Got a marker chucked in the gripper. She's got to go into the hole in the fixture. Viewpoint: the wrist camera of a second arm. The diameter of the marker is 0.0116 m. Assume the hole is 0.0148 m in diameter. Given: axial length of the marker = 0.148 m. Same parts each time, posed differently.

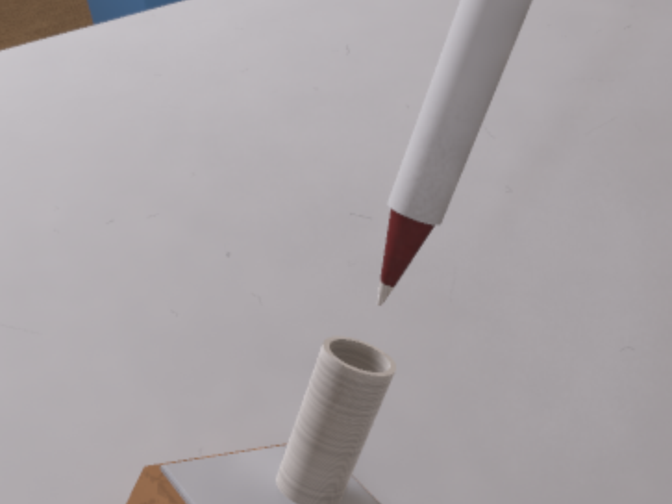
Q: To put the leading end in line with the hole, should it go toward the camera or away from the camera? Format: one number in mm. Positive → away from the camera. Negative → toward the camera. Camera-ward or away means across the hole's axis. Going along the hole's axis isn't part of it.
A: 0.0

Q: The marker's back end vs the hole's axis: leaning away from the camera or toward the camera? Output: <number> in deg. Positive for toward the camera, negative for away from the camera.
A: 0

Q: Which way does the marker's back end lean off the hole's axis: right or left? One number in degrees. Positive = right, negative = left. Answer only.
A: 0

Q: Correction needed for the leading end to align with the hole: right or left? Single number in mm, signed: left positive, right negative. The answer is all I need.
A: 0.0

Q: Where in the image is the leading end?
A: [379, 304]

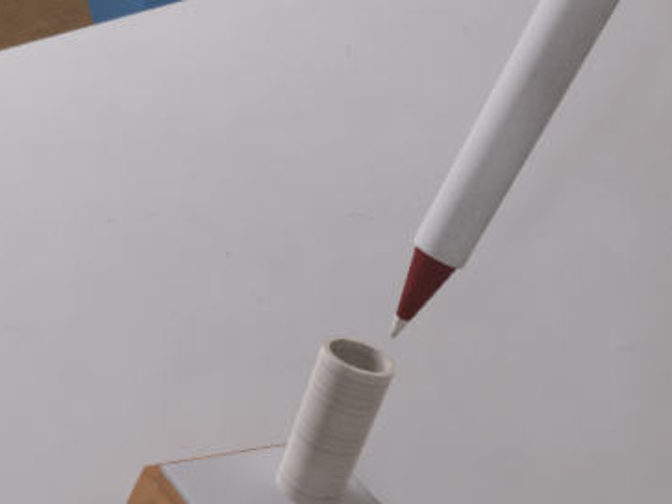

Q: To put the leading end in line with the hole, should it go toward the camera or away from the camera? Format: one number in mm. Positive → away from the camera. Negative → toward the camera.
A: 2.0

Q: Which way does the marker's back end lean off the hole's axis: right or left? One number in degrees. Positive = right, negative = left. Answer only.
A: 7

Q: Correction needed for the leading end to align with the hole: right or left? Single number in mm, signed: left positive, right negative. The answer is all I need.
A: 5.2

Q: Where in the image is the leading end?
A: [392, 337]

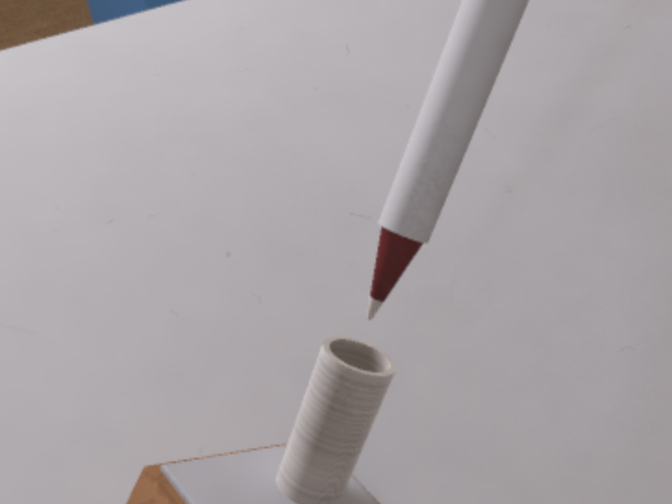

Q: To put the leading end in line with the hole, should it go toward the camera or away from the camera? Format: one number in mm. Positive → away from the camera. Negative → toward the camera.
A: -5.6

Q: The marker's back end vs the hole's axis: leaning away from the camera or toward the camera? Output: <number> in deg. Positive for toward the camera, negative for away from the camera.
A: -6

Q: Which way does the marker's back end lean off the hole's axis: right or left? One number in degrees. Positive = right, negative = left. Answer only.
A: 1

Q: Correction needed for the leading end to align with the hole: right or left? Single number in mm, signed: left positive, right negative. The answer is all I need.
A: -1.0

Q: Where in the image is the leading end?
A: [368, 319]
